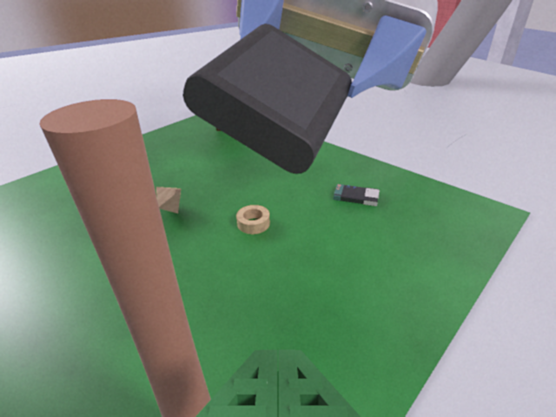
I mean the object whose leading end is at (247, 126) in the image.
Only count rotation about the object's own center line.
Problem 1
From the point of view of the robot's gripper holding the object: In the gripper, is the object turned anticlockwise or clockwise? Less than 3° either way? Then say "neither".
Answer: anticlockwise
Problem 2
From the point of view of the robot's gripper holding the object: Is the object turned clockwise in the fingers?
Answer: no
